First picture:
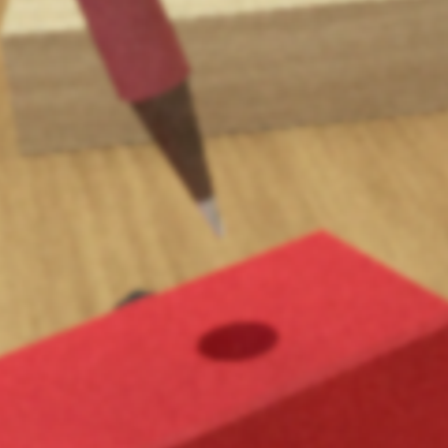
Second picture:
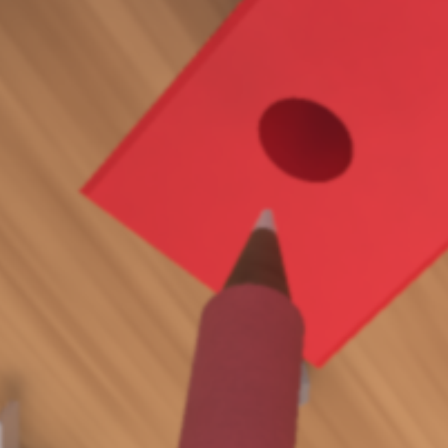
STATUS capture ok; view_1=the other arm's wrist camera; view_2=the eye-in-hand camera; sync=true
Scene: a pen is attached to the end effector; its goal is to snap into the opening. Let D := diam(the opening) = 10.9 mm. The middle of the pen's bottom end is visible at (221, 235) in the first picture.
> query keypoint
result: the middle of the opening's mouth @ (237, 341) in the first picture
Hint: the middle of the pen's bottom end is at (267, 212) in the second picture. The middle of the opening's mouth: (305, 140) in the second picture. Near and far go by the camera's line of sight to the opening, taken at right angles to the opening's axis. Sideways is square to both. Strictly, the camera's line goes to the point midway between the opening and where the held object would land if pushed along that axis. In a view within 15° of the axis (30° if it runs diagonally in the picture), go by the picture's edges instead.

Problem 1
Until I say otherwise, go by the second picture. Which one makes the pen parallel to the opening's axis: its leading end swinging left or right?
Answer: right
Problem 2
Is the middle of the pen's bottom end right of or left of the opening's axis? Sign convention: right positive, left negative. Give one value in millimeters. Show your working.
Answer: Leading end at (267, 212), opening at (305, 140)
Gap along the axis ≈ 15.1 mm
Pushed straight in, it lands at (311, 145)
Its miss has a component of 7.2 px right
Scale that way ≈ 9.39 px/mm
Offset = 7.2 / 9.39 = 0.8 mm
=> 0.8
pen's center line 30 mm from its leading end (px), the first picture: (129, 24)
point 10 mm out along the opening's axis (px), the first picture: (228, 272)
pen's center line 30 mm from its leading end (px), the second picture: (246, 375)
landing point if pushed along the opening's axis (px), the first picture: (234, 339)
